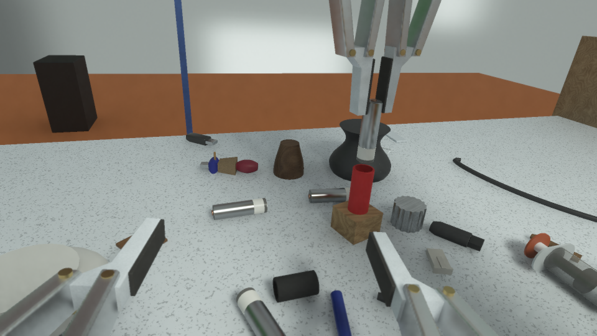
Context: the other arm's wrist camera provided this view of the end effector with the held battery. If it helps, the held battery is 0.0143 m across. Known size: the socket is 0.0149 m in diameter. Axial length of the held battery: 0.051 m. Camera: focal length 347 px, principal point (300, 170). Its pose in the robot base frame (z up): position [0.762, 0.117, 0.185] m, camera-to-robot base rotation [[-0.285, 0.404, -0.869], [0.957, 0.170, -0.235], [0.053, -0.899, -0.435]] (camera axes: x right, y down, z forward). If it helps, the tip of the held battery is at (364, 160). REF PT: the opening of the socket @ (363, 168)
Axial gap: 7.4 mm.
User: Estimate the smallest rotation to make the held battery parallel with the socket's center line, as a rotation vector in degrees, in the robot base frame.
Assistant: [0, 0, 0]
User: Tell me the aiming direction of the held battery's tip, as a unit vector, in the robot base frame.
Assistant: [0.00, 0.00, -1.00]
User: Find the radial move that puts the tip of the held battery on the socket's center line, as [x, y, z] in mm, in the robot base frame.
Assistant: [0.3, 0.0, 0.0]
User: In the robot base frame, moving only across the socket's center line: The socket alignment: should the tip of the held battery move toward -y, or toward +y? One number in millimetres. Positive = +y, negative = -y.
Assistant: 0.0
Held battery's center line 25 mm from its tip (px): (369, 131)
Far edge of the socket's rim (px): (364, 164)
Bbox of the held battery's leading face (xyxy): [356, 156, 373, 163]
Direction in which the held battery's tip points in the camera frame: [-0.05, 0.90, 0.43]
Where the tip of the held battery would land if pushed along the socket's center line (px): (363, 168)
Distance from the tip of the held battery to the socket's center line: 0.3 mm
